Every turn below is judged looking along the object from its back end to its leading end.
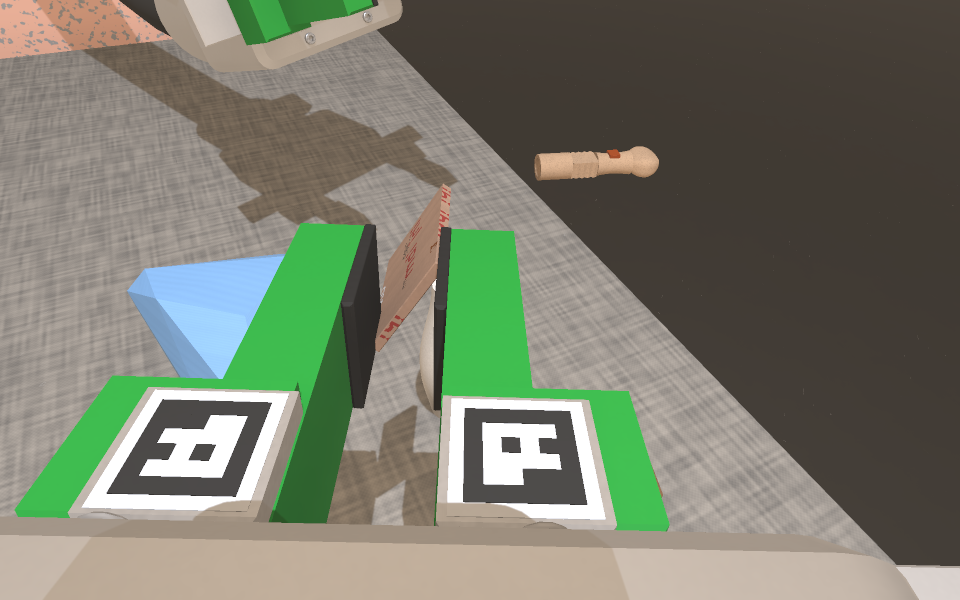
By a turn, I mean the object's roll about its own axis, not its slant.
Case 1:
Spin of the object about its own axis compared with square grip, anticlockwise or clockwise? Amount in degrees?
32 deg clockwise
